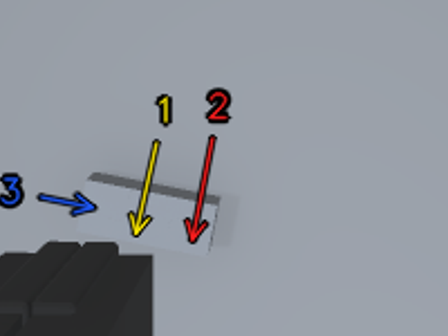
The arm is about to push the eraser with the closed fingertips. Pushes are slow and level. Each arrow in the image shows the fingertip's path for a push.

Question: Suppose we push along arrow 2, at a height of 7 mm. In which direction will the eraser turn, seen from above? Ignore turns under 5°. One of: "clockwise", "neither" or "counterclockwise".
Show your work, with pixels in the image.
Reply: The push goes from [212, 137] to [192, 239].
In the image, it goes mostly down.
The center of mass is at [149, 213].
The push's line passes right of the center of mass.
Pushing down, right of the center of mass, turns it clockwise.
Answer: clockwise
